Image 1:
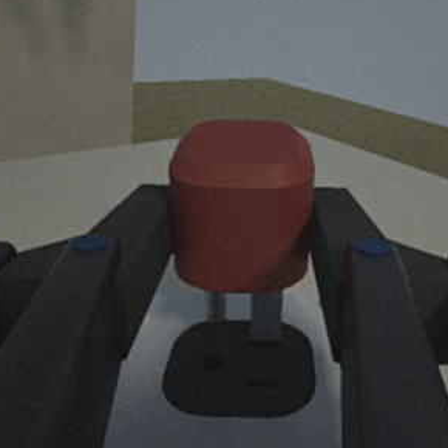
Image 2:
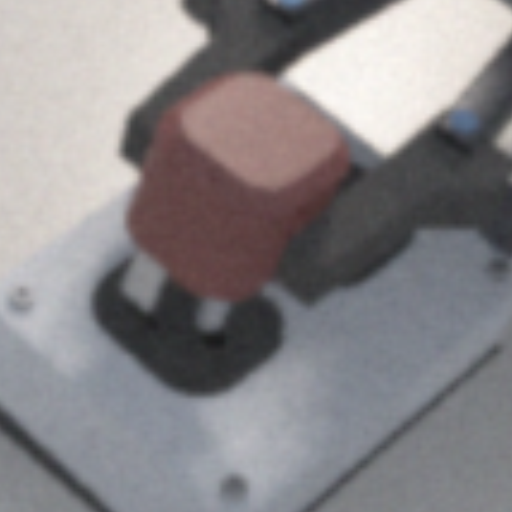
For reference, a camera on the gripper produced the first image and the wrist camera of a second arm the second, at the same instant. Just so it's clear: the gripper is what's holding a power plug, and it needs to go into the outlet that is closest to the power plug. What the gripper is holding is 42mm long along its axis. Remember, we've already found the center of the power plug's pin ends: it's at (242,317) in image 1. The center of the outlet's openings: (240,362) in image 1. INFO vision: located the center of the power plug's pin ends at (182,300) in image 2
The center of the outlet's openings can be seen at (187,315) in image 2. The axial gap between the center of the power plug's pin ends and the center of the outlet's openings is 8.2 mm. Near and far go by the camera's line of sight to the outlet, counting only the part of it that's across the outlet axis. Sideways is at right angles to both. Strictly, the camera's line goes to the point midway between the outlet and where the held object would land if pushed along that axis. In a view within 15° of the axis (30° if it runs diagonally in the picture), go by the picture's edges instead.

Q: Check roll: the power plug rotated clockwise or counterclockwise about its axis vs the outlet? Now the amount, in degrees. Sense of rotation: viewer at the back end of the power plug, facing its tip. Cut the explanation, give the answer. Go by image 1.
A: Counterclockwise, 1°

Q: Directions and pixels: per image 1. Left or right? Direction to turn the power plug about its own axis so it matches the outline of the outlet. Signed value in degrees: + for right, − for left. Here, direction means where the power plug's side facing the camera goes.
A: -1

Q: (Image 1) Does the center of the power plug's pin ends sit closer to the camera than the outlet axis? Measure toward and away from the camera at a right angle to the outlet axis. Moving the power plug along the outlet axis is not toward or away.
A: No

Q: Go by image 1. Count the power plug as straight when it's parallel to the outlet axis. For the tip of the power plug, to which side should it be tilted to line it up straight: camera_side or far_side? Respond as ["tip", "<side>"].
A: ["tip", "camera_side"]

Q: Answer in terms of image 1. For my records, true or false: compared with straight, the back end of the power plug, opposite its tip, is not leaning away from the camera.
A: True
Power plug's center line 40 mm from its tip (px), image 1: (243,150)
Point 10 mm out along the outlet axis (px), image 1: (241,322)
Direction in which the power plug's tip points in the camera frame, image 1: [-0.03, 0.92, 0.38]
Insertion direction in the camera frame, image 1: [-0.02, 0.96, 0.28]
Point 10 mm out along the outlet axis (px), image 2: (201,282)
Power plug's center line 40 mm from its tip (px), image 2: (256,139)
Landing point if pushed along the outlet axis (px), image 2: (172,327)
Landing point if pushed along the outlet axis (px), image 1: (242,348)

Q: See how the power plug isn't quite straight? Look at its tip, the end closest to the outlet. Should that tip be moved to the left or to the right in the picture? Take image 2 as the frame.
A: Right

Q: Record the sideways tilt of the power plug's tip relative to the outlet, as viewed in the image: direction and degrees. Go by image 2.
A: Left, 2°
